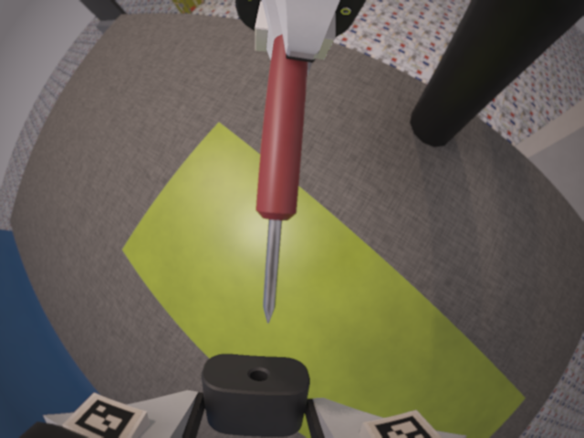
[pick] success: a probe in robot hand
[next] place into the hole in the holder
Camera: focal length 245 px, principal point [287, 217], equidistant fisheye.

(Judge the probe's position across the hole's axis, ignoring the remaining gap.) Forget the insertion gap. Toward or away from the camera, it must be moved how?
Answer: Away from the camera

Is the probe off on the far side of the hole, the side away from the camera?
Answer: No

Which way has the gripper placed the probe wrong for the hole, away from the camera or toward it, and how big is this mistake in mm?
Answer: Toward the camera, 1.7 mm.

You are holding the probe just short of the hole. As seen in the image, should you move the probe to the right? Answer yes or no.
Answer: No

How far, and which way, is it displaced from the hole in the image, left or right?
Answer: 2.0 mm right
